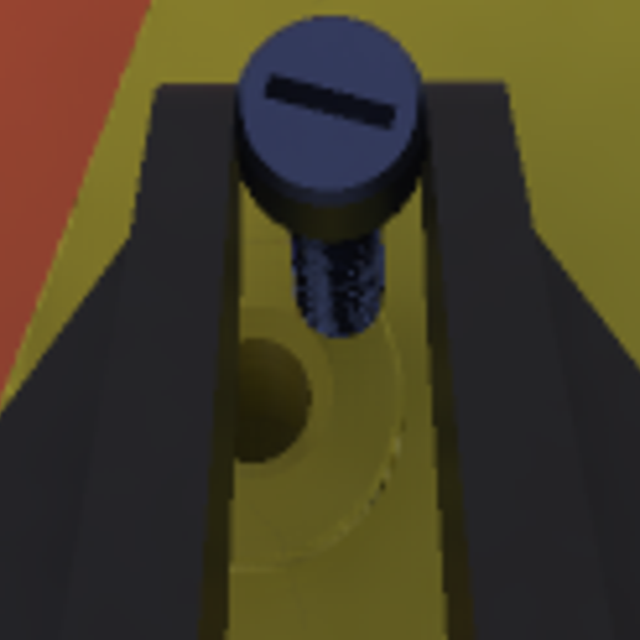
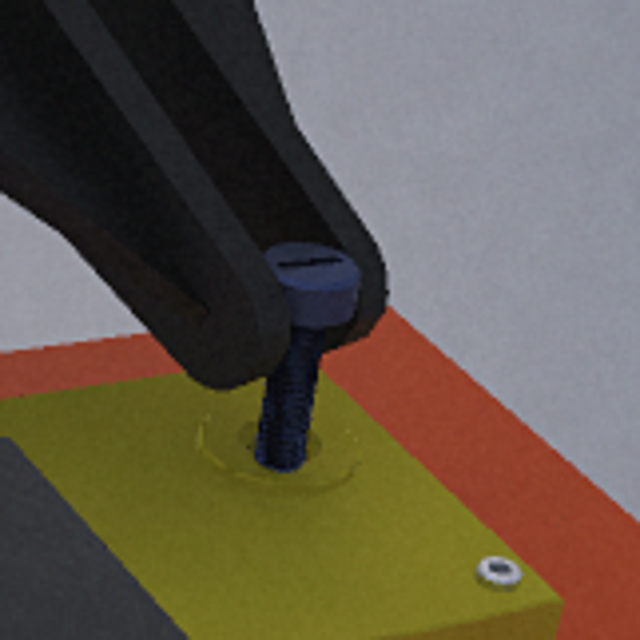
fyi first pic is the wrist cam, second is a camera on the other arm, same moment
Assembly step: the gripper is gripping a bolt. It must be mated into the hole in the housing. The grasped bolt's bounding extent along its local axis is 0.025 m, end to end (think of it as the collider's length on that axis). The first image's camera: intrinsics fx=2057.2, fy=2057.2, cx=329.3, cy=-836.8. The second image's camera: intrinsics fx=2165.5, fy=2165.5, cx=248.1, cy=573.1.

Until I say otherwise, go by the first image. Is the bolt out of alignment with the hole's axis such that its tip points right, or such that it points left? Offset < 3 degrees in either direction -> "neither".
neither
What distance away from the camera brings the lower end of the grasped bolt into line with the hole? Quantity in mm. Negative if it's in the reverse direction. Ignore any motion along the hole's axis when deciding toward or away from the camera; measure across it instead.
-5
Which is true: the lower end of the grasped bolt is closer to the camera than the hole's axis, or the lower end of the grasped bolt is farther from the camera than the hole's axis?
Farther
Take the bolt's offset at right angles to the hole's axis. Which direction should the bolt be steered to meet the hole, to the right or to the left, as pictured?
It should be steered to the left.
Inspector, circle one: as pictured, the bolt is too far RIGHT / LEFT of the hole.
Right
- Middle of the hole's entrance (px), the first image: [253, 390]
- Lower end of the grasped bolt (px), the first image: [339, 293]
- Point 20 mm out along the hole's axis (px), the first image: [239, 247]
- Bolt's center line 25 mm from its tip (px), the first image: [329, 103]
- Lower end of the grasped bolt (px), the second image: [278, 460]
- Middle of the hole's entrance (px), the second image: [279, 441]
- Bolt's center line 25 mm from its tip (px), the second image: [310, 264]
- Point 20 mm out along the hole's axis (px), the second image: [302, 290]
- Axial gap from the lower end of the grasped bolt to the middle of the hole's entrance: 2 mm
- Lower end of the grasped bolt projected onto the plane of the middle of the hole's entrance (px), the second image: [276, 473]
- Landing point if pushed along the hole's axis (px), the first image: [340, 305]
